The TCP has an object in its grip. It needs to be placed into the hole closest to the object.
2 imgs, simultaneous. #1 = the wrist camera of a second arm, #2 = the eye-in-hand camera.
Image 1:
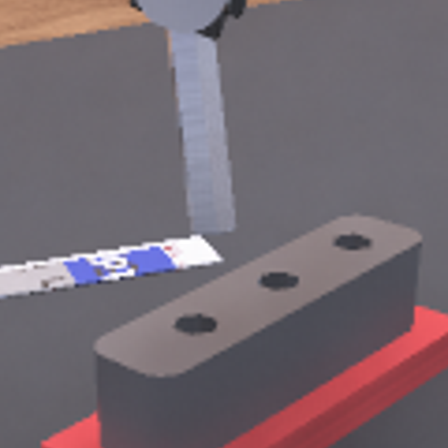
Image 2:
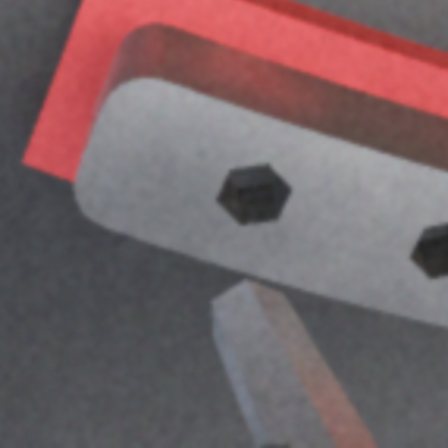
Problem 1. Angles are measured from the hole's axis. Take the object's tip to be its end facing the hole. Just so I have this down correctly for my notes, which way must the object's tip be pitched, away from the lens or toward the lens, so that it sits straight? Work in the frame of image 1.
Away

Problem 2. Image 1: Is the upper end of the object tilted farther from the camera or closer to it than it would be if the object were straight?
farther

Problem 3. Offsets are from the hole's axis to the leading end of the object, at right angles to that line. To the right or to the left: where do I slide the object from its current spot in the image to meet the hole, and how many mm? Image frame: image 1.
To the left, 3 mm

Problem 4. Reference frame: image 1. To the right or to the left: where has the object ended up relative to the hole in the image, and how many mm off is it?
To the right, 3 mm

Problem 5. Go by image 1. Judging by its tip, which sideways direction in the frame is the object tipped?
Right

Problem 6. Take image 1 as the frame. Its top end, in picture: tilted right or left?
left

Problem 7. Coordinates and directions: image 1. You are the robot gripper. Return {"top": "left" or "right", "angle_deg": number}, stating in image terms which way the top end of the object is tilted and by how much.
{"top": "left", "angle_deg": 7}

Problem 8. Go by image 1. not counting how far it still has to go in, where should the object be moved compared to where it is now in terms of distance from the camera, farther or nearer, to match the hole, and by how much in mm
farther, 2 mm

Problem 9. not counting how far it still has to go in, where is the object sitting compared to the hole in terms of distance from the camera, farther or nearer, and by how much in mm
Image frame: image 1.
nearer, 2 mm
